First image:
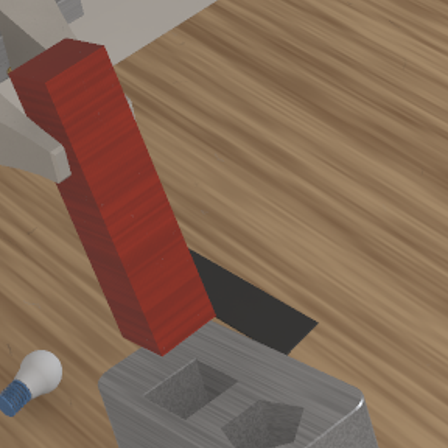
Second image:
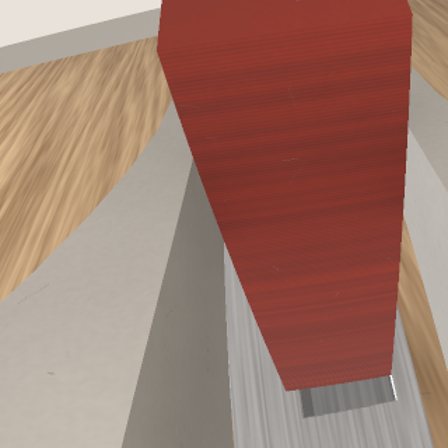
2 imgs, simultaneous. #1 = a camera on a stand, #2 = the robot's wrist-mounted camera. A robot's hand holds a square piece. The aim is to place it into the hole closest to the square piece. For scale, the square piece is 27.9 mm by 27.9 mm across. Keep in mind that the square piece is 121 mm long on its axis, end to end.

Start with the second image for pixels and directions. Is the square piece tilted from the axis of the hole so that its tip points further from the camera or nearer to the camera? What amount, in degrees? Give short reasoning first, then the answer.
Tip at (331, 337)
50 mm back along its center line: (317, 250)
If it were straight, that would be at (300, 243)
The difference has a component of 11.2 px nearer to the camera
At about 3.98 px/mm, that's 11.2 / 3.98 = 2.8 mm
Its tail end leans asin(2.8 / 50) = 3° that way, so its tip points further from the camera
Final answer: further, 3°

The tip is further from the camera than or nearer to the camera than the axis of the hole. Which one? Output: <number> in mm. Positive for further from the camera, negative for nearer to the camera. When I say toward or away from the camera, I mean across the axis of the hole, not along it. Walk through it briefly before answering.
The second image: tip at (331, 337), hole at (341, 368)
The first image: tip at (169, 326), hole at (190, 387)
Let g be the gap along the axis, d the offset away from the second image's camera, and s the offset to the right in the second image
s ≈ -0.1 mm
In the second image it looks 9.2 mm out along the axis: 0.37 g + 0.93 d = 9.2
In the first image it looks 24.5 mm out along the axis: 0.84 g - 0.44 d - 0.32 s = 24.5
Solving: g = 28.4 mm, d = -1.4 mm
Final answer: -1.4

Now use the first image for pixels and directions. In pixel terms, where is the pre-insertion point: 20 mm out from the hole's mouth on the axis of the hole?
(176, 345)

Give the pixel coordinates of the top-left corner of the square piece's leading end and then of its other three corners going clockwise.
(122, 337), (175, 298), (216, 315), (162, 356)

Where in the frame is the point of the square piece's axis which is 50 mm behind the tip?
(123, 219)

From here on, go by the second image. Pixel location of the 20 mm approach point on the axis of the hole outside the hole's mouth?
(333, 344)

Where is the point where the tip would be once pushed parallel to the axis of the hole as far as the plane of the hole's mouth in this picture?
(342, 372)

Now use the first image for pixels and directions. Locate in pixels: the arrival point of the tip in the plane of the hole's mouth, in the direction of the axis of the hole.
(188, 386)
